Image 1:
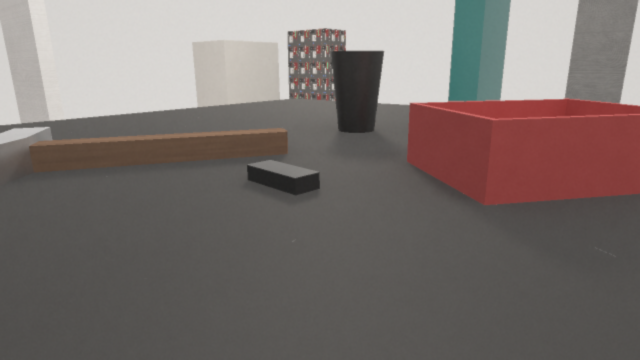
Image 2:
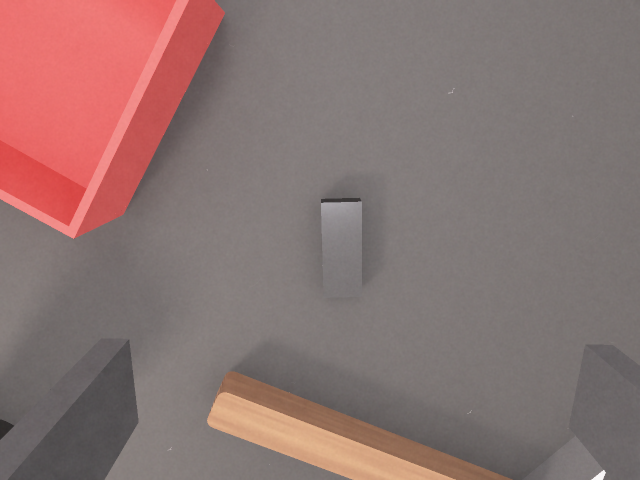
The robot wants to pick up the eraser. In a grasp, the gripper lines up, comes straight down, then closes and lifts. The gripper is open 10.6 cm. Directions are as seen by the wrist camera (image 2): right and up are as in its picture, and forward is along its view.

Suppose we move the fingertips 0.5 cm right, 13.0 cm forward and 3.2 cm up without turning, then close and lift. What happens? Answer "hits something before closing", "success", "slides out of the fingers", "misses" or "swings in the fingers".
success
